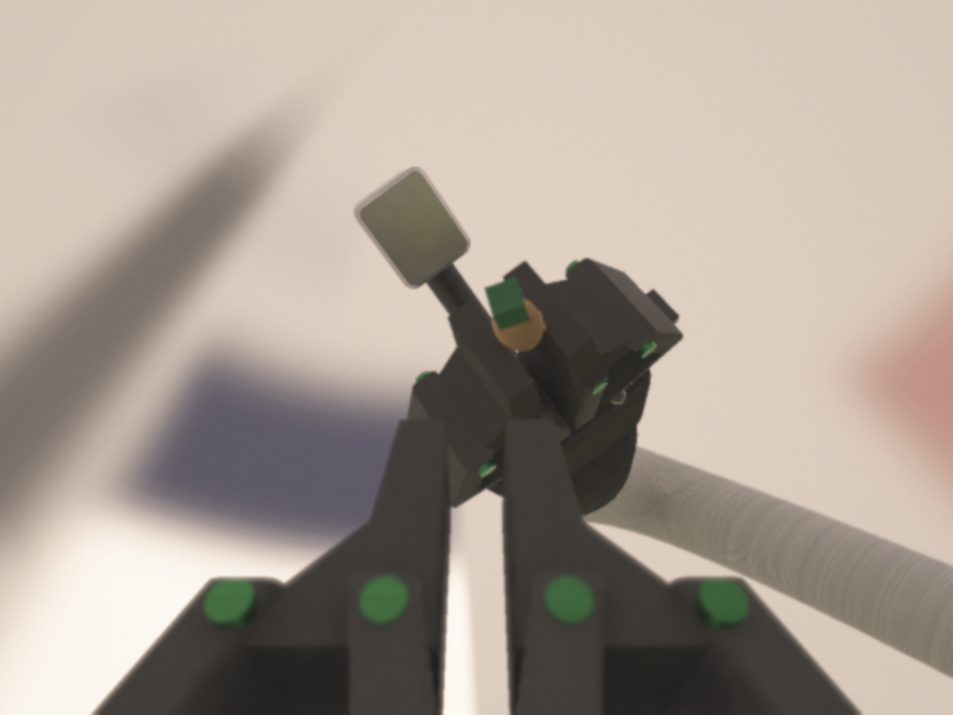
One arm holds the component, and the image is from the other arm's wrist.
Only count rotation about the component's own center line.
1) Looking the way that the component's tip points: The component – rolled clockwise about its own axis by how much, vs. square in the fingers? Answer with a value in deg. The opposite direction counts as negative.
-20
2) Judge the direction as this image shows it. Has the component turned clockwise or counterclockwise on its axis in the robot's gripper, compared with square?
Clockwise
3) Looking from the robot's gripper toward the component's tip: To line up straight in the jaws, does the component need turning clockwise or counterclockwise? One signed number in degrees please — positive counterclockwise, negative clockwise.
-20
